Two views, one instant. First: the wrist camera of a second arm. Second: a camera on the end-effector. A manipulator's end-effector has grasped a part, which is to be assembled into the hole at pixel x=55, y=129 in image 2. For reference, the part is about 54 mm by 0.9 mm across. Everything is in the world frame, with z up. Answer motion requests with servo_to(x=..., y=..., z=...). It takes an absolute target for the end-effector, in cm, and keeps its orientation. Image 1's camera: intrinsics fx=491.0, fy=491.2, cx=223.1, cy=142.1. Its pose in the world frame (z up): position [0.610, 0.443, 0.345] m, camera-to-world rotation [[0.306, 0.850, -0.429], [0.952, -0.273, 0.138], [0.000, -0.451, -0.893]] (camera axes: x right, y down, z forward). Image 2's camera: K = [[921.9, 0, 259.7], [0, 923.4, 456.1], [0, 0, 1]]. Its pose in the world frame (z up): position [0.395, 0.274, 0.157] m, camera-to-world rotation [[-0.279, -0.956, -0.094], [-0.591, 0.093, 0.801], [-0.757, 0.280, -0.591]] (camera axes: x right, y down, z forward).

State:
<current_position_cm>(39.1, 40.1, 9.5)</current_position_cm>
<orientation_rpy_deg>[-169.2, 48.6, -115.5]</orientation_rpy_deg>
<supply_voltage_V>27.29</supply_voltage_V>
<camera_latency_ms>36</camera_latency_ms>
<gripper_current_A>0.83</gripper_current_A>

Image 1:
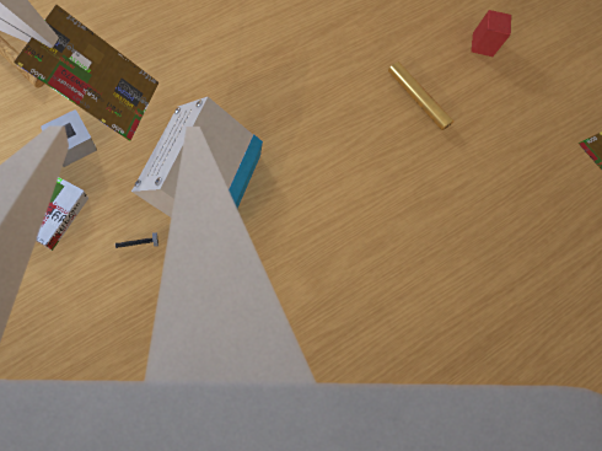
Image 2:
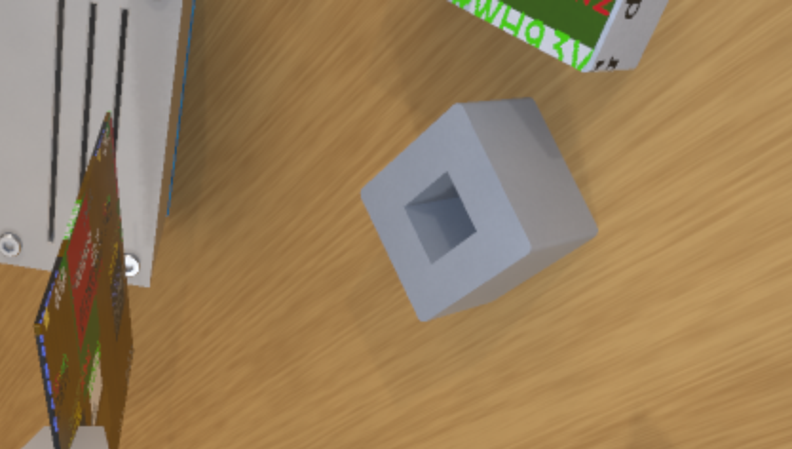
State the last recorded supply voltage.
27.29 V
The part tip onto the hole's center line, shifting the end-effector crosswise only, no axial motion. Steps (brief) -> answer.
Now at (39.1, 40.1, 9.5)
Move by (1.8, 0.1, 1.4)
x: 39.1 + 1.8 = 40.9
y: 40.1 + 0.1 = 40.2
z: 9.5 + 1.4 = 10.9
=> servo_to(x=40.9, y=40.2, z=10.9)
